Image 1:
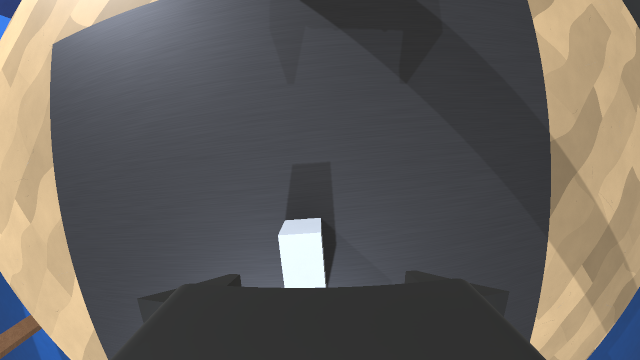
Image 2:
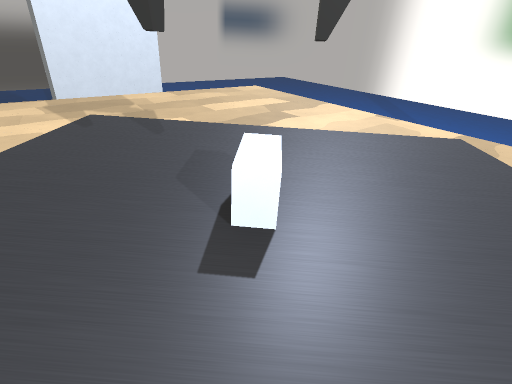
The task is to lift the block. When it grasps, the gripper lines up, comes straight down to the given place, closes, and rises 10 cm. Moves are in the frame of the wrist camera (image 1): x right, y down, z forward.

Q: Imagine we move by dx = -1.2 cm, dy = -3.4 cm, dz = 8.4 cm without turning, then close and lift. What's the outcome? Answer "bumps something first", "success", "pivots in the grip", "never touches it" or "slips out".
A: never touches it
